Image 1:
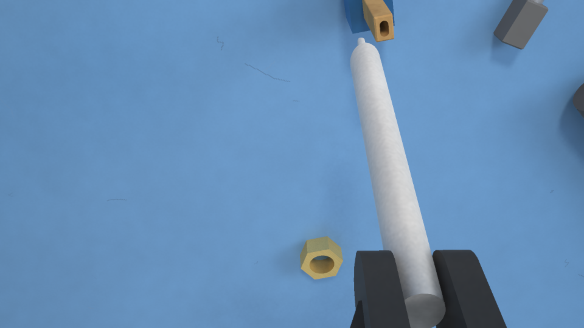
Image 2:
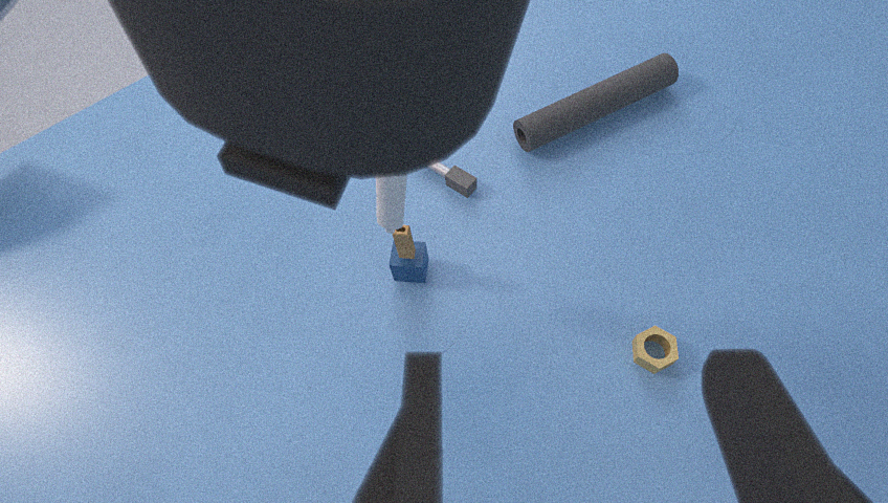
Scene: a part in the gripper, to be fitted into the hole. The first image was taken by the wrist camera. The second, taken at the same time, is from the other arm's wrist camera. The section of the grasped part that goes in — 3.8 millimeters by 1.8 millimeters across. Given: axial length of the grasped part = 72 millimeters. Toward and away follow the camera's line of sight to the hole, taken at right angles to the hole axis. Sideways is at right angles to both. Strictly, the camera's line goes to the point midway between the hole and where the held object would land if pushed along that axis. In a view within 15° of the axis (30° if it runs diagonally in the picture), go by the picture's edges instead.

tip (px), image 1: [360, 42]
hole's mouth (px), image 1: [384, 28]
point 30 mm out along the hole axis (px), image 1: [410, 74]
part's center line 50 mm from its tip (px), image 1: [394, 194]
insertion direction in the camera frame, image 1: [-0.03, -0.55, 0.84]
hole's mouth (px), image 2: [400, 229]
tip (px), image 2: [389, 231]
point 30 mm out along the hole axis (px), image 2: [389, 187]
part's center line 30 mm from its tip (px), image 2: [391, 192]
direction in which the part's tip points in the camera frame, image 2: [-0.11, 0.40, 0.91]
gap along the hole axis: 10.8 mm
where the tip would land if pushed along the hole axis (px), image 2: [394, 245]
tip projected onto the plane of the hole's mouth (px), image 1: [354, 28]
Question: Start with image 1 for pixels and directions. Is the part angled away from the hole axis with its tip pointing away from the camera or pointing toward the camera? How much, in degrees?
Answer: toward, 9°
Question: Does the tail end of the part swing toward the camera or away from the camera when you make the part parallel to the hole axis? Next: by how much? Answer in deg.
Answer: toward, 9°
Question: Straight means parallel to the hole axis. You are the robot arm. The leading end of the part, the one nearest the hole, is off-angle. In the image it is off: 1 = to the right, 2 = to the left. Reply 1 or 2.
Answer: 1
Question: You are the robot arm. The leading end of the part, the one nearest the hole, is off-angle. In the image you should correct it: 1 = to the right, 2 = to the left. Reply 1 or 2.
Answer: 2
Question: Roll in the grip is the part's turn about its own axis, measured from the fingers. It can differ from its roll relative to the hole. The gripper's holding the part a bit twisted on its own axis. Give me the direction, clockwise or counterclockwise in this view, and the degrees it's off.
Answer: Counterclockwise, 8°
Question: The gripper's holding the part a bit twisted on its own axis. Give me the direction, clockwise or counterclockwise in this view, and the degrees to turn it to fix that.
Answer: Clockwise, 8°
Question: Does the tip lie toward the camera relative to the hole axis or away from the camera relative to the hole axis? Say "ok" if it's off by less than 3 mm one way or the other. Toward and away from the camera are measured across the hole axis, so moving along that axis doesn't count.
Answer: toward
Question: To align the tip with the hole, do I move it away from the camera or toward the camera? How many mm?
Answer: away, 3.9 mm
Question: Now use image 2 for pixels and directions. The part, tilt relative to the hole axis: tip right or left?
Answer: left
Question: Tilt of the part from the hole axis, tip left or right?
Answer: left
